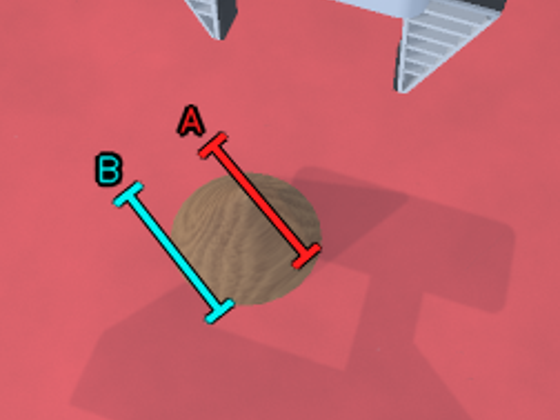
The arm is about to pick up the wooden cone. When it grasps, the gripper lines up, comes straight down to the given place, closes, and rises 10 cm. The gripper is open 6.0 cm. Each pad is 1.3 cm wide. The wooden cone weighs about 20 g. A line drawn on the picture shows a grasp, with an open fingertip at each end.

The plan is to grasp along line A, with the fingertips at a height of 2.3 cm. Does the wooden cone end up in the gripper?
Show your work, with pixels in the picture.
Open fingertips: (212, 145) and (306, 256)
Way in: clear.
The fingers overlap it by 1.1 cm from their tips.
They meet a corner or a slope.
That's too steep for friction to hold.
Answer: No
